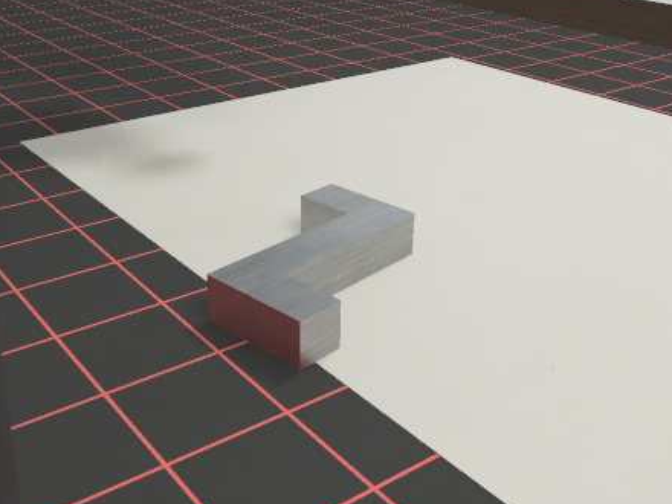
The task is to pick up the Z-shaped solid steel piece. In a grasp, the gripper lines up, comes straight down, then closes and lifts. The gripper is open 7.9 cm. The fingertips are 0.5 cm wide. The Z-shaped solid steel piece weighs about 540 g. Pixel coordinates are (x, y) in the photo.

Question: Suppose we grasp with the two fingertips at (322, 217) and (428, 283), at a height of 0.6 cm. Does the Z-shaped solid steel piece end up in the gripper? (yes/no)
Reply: no
